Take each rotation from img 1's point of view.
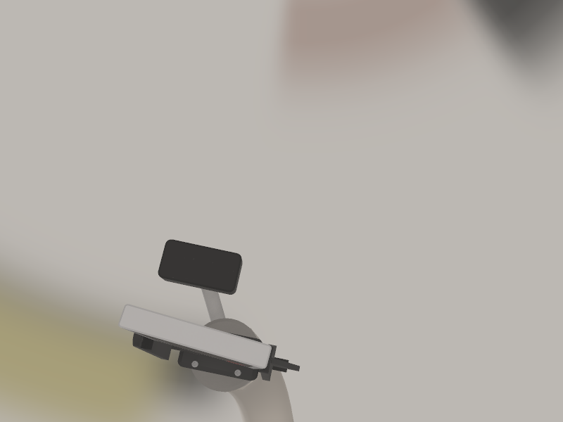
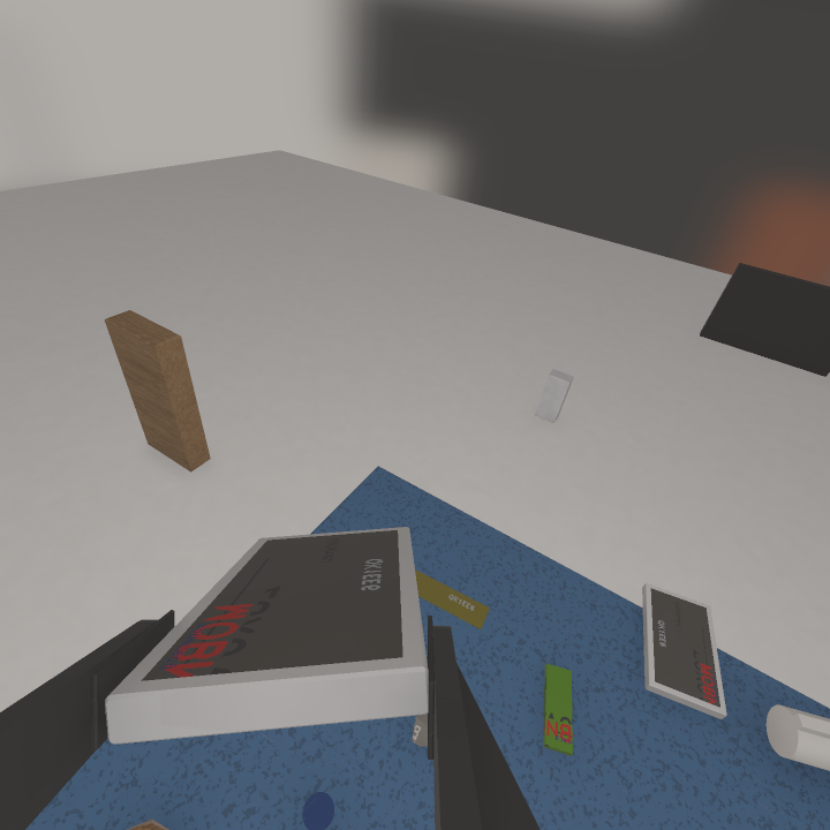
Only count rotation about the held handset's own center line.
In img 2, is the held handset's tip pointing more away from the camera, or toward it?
away

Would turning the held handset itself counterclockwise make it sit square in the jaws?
yes
